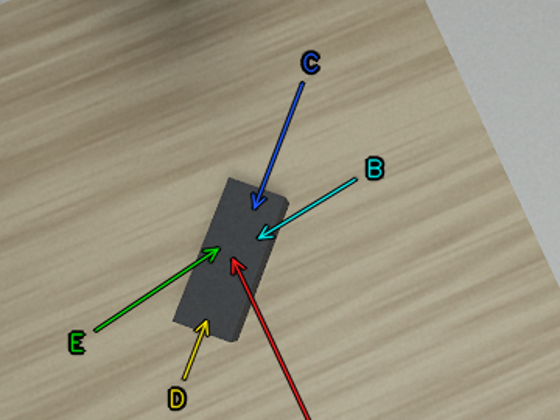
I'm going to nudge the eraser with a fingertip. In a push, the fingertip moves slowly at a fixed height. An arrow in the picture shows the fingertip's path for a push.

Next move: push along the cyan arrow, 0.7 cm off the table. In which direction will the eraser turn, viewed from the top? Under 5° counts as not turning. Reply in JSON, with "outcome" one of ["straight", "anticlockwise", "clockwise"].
{"outcome": "anticlockwise"}
